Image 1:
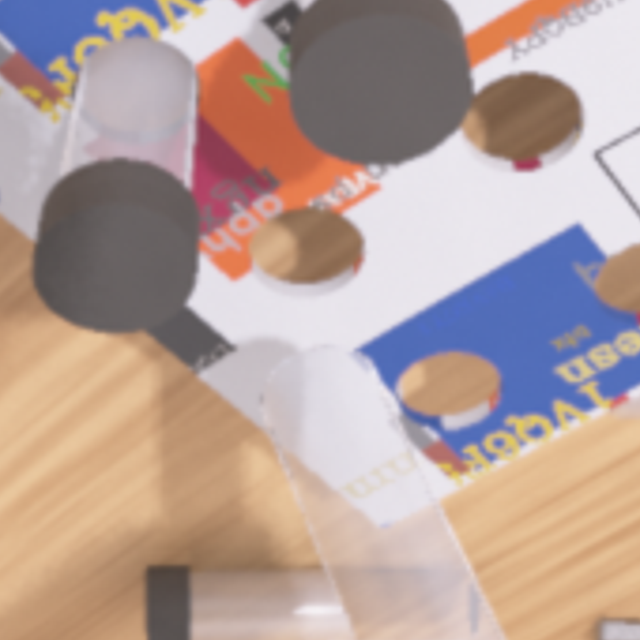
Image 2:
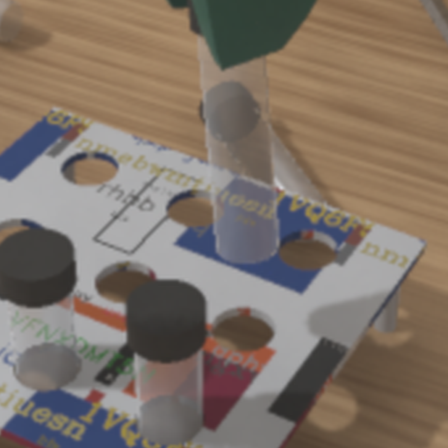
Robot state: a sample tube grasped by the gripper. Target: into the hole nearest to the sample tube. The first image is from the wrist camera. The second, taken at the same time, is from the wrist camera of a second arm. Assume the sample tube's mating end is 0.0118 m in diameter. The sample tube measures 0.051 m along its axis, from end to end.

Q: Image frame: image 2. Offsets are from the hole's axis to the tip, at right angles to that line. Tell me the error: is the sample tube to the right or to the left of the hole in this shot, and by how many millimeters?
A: To the right, 1 millimeter
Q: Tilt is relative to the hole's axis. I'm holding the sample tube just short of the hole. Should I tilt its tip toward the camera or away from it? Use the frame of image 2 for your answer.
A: Away from the camera.
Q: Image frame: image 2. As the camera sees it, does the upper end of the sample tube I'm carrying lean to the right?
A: No
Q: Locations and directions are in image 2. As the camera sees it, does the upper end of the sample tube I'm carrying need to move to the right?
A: Yes
